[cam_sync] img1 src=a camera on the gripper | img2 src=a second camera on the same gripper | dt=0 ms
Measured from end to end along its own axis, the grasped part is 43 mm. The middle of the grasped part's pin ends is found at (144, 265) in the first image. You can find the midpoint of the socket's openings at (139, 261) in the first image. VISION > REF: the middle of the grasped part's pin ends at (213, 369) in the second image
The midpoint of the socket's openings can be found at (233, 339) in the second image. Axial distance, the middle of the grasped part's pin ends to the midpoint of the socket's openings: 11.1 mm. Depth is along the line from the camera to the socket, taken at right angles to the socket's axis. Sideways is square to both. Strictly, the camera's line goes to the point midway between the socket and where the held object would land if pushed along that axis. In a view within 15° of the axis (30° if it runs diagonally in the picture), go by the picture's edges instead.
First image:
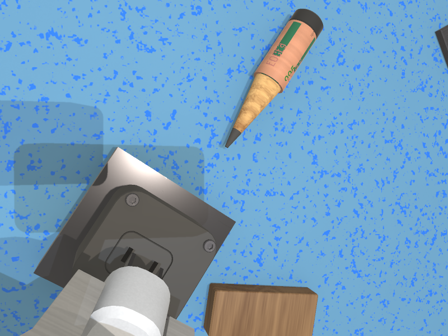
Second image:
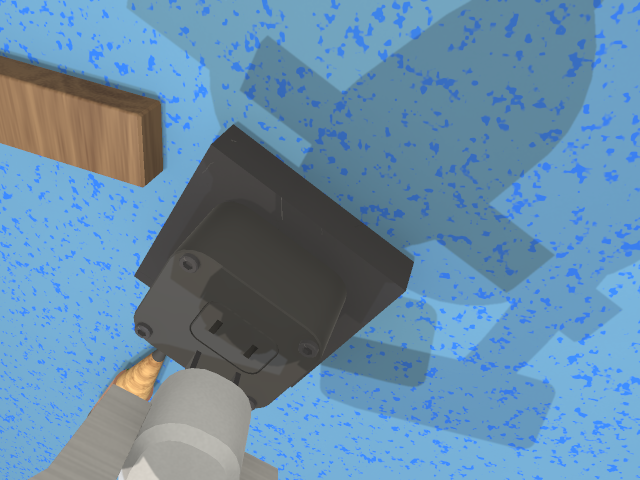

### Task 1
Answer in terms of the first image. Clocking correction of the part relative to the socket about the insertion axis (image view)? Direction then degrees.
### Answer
CW 3 deg
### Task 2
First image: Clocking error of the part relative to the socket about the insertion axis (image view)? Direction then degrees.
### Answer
CCW 3 deg
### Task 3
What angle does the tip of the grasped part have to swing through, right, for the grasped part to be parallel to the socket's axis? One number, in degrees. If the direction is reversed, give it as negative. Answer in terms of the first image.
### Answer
-21
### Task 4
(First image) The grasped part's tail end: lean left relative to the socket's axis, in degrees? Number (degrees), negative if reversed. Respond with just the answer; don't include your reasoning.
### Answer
21
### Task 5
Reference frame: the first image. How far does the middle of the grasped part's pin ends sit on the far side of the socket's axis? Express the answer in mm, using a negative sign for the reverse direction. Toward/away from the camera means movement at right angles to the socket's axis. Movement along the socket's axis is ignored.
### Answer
-1
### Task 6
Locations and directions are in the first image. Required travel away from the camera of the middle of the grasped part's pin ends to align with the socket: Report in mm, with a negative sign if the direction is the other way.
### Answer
1
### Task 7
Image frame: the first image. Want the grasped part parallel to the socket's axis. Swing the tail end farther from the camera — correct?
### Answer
no
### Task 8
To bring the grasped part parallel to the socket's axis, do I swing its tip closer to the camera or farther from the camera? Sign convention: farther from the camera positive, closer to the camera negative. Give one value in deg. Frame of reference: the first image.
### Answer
11
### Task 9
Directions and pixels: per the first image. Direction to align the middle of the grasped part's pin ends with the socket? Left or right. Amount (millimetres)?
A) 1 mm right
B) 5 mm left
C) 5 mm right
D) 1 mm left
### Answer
D
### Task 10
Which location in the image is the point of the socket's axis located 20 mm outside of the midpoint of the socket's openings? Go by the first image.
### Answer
(144, 276)
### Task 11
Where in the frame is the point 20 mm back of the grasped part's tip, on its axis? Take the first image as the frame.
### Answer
(133, 297)
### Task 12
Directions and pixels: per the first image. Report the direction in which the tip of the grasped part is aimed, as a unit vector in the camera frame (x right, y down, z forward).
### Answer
[0.00, -0.33, 0.94]
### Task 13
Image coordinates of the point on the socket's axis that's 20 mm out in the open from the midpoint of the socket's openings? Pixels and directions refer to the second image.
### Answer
(201, 390)
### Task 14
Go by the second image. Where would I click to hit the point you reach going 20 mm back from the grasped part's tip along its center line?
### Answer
(199, 414)
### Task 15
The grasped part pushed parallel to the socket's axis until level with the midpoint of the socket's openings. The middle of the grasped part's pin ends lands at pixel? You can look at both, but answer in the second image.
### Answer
(230, 342)
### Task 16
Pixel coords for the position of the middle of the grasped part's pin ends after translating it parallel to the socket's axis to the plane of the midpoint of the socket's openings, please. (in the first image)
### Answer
(142, 258)
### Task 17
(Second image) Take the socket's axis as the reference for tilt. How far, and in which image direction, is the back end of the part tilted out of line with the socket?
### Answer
8° to the right
